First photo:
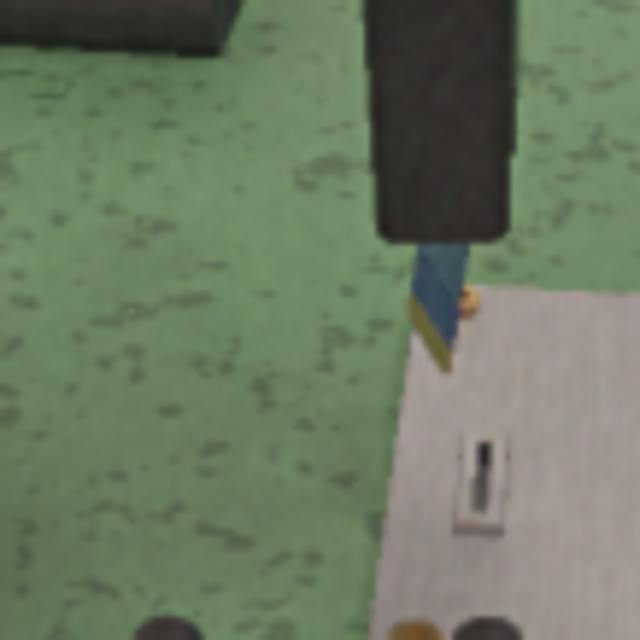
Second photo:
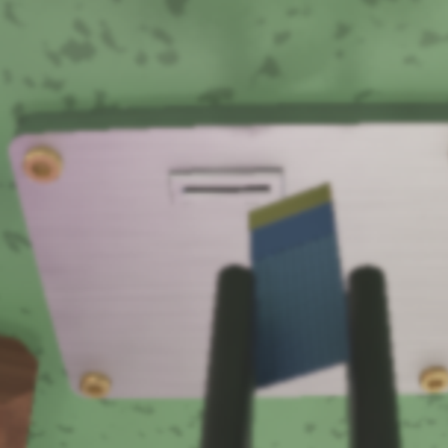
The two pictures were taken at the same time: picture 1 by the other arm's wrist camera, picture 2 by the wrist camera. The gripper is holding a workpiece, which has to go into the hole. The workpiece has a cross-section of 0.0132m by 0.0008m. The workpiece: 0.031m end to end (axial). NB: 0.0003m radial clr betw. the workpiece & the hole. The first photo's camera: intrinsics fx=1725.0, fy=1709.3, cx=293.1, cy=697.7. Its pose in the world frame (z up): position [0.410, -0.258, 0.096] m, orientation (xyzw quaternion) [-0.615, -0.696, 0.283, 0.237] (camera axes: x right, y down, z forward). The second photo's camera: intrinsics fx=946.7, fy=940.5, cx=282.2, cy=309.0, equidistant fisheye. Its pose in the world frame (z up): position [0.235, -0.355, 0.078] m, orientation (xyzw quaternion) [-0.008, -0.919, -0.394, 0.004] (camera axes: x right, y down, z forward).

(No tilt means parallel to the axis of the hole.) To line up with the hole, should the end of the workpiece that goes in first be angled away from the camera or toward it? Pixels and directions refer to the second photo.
away
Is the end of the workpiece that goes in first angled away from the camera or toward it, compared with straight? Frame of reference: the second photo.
toward
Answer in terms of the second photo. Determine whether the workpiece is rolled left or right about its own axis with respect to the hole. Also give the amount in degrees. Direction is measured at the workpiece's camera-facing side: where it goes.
left, 25°
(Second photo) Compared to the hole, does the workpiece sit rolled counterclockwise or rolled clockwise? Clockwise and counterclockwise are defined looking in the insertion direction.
counterclockwise
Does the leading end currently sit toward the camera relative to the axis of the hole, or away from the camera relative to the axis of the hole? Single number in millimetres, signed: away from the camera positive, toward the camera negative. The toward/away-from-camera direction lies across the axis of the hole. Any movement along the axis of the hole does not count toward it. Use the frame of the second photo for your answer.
-8.3
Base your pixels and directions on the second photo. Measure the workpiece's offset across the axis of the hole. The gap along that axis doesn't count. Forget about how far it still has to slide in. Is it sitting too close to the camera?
Yes
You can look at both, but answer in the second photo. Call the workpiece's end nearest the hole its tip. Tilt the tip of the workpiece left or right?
Right
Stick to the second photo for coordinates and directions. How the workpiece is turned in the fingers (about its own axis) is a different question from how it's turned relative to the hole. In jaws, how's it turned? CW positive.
-24°
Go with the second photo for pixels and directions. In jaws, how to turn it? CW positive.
+24°
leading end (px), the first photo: [428, 346]
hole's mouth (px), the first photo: [482, 475]
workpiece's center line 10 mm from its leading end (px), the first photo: [439, 274]
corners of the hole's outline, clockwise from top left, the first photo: [480, 440], [491, 441], [485, 512], [473, 511]
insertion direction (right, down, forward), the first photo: [0.02, 0.69, 0.73]
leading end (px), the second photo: [289, 197]
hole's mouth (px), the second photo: [226, 190]
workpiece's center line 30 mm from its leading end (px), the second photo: [304, 366]
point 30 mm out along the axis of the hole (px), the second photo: [220, 327]
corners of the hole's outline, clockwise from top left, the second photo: [183, 188], [269, 186], [269, 193], [184, 194]
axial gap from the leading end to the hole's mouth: 11.7 mm
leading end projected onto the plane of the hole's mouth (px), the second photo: [287, 149]
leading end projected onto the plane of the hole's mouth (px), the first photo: [424, 422]
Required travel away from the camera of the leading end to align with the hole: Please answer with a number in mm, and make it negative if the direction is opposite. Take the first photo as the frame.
-10.1
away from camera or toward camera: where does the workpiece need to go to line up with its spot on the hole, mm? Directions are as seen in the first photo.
toward camera, 10.1 mm
